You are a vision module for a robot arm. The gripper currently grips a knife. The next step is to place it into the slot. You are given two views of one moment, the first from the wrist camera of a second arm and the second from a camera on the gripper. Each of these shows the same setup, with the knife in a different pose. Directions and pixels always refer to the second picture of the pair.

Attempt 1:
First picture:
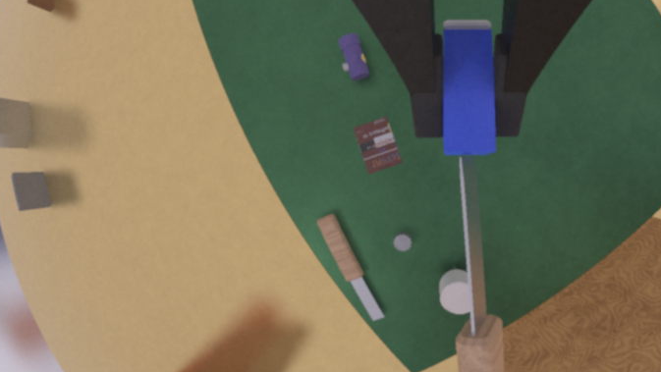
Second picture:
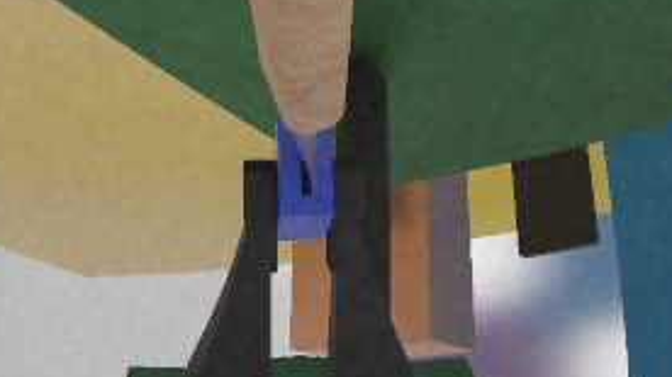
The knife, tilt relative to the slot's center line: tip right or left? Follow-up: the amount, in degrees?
Right, 4°
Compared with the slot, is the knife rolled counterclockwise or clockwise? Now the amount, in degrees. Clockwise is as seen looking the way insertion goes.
Counterclockwise, 19°
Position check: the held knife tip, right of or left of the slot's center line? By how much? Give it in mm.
Left, 0.1 mm
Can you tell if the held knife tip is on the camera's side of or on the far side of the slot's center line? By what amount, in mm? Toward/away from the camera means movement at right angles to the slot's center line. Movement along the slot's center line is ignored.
Far side, 0.3 mm

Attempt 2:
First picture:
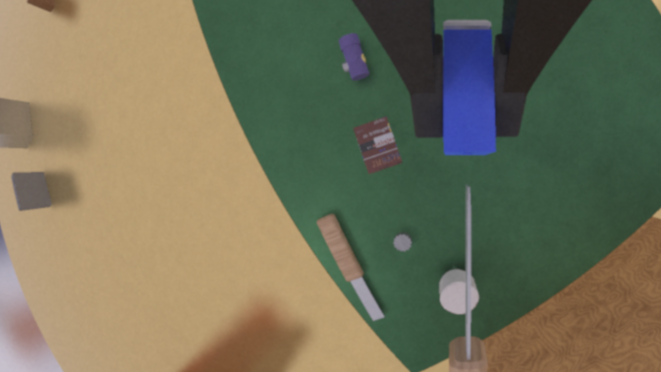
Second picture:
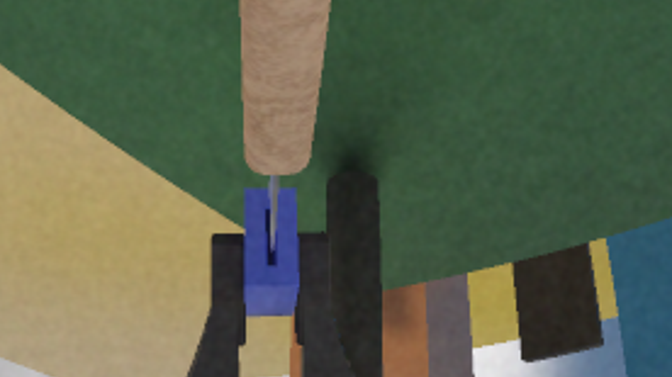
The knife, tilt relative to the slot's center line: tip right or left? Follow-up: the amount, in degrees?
0°
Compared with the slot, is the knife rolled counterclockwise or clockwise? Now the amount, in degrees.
0°
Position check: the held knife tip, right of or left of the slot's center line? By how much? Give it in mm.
0.0 mm
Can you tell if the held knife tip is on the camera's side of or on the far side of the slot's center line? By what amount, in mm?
0.0 mm
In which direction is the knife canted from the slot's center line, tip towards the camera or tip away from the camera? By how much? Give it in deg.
0°
